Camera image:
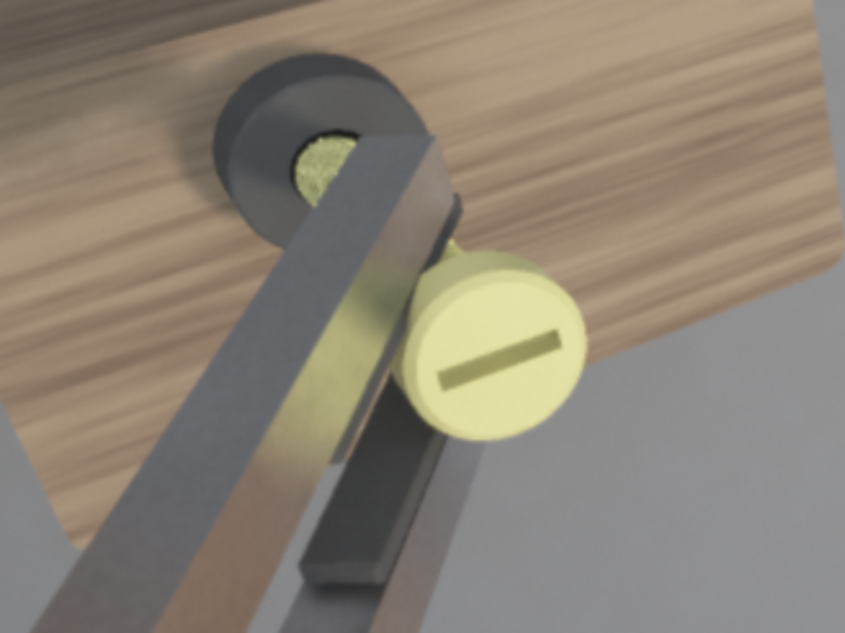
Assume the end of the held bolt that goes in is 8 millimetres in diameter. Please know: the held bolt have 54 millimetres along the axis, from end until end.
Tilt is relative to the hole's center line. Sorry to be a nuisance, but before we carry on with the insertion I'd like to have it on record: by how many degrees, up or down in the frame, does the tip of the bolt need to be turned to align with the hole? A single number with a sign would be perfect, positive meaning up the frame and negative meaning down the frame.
+6°

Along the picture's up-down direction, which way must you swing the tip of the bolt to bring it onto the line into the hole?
Upward

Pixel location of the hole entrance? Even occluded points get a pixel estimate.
[335, 169]

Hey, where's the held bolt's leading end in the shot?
[333, 171]

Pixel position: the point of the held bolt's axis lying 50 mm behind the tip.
[483, 340]

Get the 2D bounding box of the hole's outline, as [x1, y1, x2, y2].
[289, 129, 379, 208]

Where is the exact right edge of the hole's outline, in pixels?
[379, 158]

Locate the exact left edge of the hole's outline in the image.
[290, 180]

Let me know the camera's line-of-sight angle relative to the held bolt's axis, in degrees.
21°

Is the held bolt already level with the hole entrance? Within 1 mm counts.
yes

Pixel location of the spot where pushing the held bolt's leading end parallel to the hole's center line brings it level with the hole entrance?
[332, 169]
